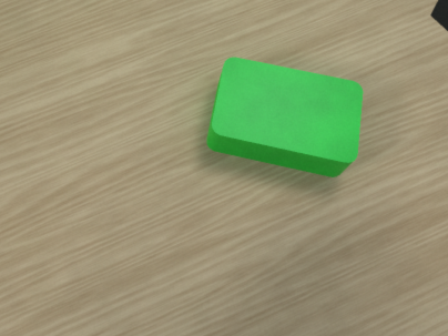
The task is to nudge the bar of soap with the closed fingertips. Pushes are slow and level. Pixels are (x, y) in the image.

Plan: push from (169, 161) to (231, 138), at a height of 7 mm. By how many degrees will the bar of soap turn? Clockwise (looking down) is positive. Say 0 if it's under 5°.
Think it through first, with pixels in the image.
In the image, it goes mostly right.
The center of mass is at (282, 116). Projected to the push's height, it's at (280, 120).
The push's line passes through the center of mass.
Pushing right, through the center of mass, slides it with almost no turn.
Answer: 0
